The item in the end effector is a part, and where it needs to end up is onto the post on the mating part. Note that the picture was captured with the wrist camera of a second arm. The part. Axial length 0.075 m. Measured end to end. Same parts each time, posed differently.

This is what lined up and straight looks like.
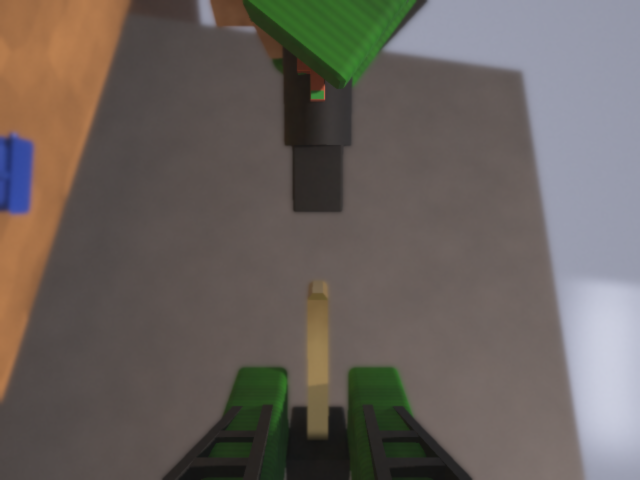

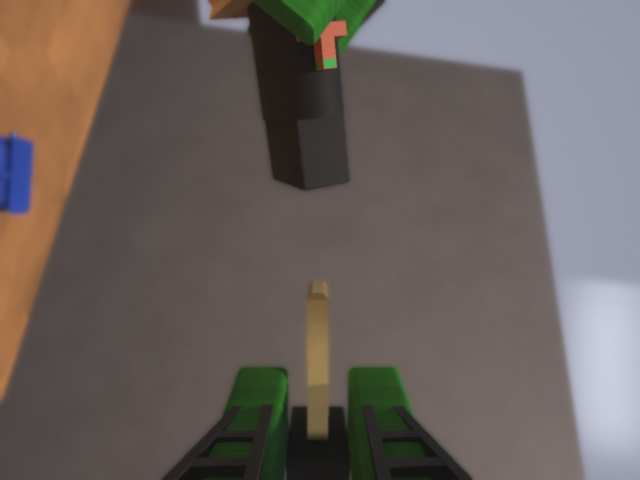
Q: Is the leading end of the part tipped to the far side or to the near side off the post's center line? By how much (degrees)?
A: far side, 7°
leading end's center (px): (309, 181)
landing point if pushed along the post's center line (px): (309, 290)
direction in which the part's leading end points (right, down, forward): [0.11, 0.94, 0.31]

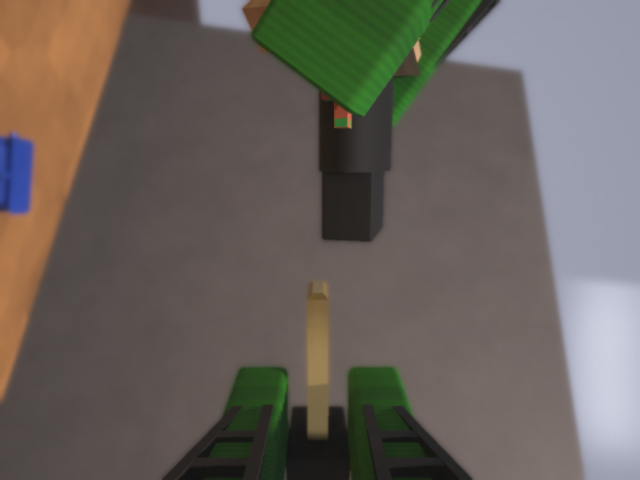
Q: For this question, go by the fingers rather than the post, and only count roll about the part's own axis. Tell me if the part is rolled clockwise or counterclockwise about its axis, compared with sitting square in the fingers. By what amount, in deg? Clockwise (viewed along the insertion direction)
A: 0°
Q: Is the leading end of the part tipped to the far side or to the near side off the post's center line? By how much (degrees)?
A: 0°
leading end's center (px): (354, 234)
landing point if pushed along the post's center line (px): (353, 291)
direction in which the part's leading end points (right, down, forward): [0.00, 0.98, 0.19]
